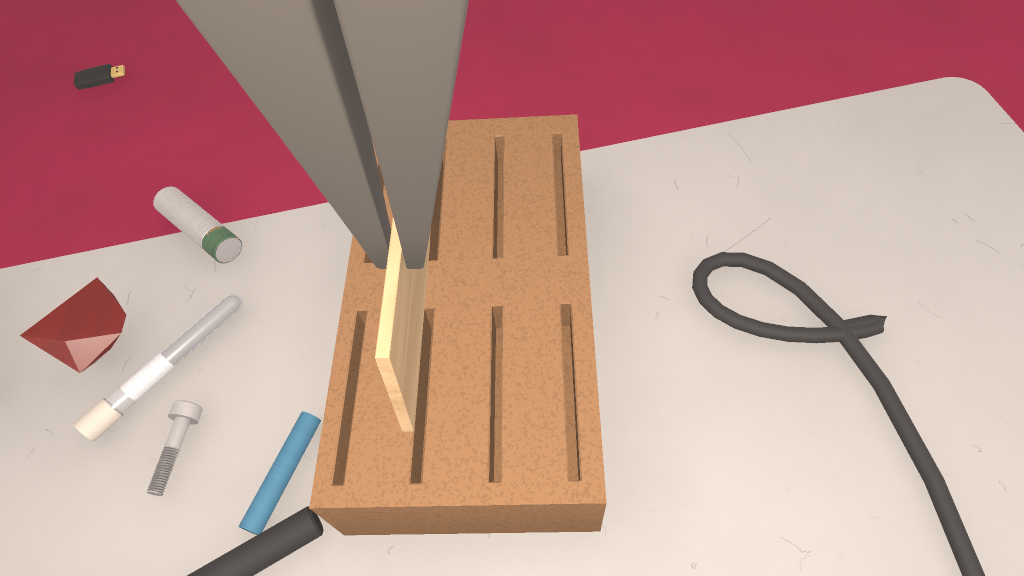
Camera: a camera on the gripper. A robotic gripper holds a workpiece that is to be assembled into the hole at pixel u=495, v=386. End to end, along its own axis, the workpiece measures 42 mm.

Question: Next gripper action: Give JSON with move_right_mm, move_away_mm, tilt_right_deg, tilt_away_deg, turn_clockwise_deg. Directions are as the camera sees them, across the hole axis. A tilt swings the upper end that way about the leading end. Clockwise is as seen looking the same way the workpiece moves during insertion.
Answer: {"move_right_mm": 18.2, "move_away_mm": -7.3, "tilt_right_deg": -4, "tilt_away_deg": 0, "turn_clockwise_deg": 0}
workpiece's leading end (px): (417,328)
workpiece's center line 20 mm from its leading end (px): (408,290)
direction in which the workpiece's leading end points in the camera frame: [0.00, 0.55, 0.83]
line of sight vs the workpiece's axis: 31 degrees
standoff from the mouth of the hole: 39.6 mm
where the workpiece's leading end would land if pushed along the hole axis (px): (438,383)
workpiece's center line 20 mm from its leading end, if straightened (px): (403,291)
